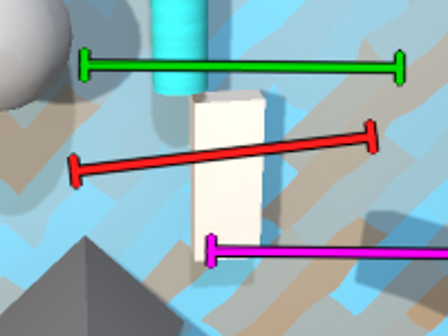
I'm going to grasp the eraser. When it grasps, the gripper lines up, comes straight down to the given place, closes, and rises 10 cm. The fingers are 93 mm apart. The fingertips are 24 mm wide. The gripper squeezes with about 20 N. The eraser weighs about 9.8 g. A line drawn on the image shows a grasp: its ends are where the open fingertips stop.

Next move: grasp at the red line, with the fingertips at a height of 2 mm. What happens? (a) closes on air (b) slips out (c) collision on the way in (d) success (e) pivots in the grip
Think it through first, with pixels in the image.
Open fingertips: (74, 171) and (371, 136)
Way in: clear.
The fingers overlap it by 9 mm from their tips.
Width at the pads: 21 mm
Once gripped, the pads press on it head-on.
Weight: about 9.8 g
Center of mass: (225, 176), 6 mm horizontally from the middle of where it's gripped
The pads can hold that.
Answer: d
